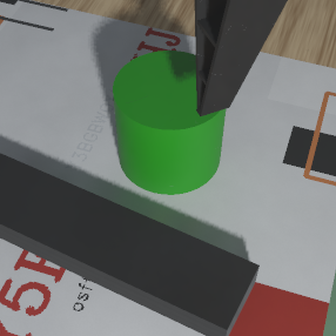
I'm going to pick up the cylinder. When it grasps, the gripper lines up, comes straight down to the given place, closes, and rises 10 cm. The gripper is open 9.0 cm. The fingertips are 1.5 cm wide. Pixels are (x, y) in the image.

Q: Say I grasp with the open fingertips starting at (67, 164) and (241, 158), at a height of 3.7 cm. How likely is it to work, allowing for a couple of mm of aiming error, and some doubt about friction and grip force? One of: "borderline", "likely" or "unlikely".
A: unlikely
